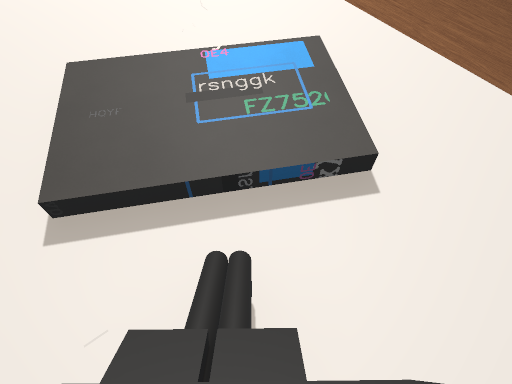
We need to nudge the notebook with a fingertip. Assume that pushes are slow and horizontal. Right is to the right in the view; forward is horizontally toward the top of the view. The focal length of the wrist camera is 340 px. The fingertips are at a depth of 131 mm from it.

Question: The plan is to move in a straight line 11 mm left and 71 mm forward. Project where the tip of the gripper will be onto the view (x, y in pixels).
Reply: [212, 136]

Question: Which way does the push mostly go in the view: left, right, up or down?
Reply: up

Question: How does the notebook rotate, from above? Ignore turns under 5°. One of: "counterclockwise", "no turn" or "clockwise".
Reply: no turn
